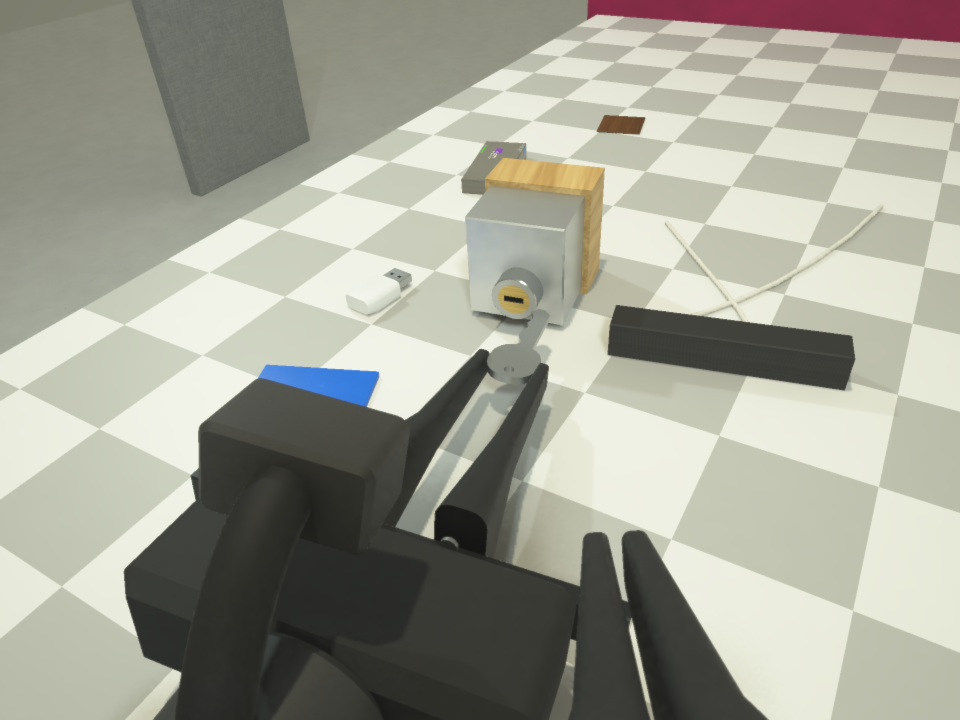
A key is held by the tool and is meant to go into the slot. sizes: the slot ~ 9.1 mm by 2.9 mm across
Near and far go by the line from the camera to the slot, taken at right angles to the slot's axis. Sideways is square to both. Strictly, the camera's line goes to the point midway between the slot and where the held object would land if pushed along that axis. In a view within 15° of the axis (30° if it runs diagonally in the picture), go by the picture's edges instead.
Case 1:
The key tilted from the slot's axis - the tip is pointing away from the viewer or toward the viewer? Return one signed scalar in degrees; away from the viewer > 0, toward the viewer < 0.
+0.4
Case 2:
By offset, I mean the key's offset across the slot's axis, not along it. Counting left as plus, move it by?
13.6 mm
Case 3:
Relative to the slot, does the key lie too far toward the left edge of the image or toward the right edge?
It lies too far toward the right edge.
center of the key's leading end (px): (542, 311)
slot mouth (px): (513, 299)
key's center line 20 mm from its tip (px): (528, 337)
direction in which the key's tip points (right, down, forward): [0.35, -0.58, 0.73]
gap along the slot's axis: 3.9 mm
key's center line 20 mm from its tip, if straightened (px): (528, 337)
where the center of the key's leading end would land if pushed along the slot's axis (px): (544, 307)
